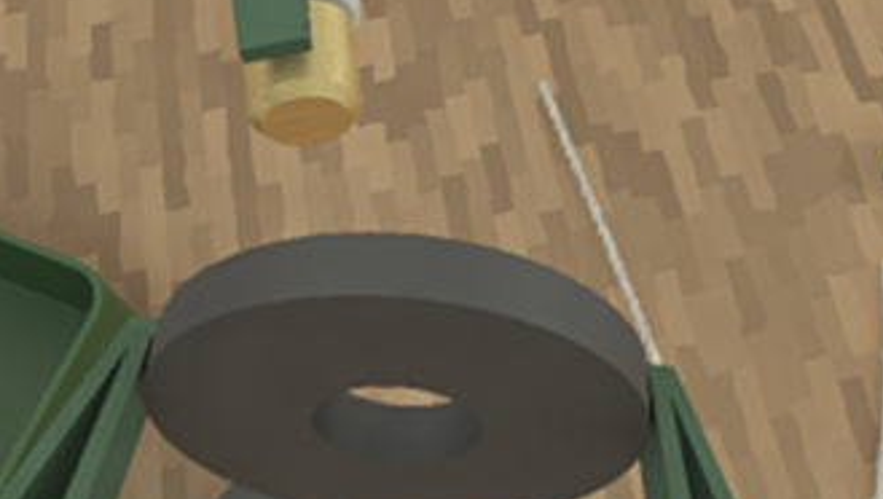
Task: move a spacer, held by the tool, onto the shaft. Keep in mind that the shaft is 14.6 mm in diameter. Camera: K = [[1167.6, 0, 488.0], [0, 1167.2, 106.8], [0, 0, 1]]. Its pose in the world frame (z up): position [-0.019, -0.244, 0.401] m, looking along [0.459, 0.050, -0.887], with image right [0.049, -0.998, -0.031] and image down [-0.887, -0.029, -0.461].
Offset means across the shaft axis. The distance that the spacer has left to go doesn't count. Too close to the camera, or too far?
Too close.
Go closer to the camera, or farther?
Farther.
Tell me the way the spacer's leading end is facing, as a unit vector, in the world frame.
[0.97, 0.01, -0.22]
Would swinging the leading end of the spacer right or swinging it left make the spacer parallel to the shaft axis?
left
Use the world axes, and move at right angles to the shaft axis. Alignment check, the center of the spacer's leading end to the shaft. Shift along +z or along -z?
-z
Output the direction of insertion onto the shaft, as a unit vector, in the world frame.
[0.97, 0.21, -0.11]
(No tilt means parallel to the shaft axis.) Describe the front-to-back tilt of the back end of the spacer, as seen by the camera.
Leaning toward the camera
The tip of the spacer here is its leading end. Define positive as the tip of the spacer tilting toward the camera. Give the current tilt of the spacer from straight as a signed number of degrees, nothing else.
-6
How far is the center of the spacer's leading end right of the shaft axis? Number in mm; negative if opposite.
8
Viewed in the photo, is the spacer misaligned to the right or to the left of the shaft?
Right
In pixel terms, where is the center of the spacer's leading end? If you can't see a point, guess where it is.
(403, 367)
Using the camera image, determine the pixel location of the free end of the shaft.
(306, 122)
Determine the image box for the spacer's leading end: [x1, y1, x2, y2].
[158, 229, 647, 468]
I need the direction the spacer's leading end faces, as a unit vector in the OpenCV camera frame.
[0.05, -0.76, 0.65]
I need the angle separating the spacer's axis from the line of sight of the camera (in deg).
63
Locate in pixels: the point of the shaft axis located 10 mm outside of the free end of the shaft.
(312, 189)
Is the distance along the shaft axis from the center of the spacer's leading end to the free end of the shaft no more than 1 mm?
no
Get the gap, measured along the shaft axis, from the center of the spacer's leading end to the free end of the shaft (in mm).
36
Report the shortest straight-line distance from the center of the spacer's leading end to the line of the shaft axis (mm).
9
